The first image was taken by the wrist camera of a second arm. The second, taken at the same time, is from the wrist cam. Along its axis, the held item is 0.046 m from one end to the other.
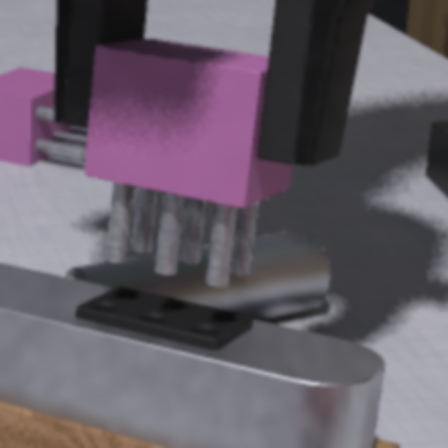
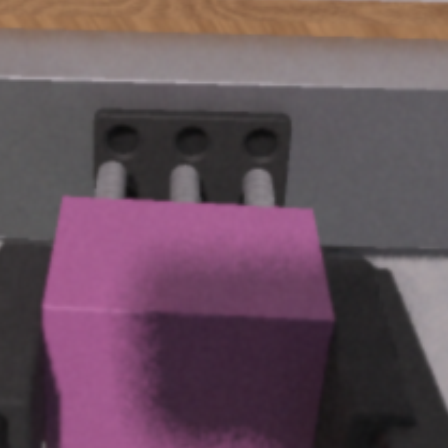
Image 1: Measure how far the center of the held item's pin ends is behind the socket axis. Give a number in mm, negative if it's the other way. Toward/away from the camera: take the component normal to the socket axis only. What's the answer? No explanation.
0.2

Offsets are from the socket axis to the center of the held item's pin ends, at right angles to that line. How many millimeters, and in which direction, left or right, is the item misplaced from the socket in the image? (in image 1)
1.7 mm, right

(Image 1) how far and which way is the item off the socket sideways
1.7 mm right
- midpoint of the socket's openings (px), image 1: (165, 311)
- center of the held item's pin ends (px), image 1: (177, 266)
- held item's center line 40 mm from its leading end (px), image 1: (198, 84)
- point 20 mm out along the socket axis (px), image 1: (174, 223)
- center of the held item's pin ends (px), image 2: (182, 208)
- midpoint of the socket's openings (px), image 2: (190, 173)
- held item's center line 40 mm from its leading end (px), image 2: (182, 359)
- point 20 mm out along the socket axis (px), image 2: (192, 235)
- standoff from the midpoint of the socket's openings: 10.5 mm
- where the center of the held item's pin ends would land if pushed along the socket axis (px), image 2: (182, 177)
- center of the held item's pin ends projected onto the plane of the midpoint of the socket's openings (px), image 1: (173, 311)

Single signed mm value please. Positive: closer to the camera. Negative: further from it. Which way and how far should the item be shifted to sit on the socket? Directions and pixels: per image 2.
0.8

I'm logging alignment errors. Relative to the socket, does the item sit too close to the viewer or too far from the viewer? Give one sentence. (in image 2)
It sits too far from the viewer.
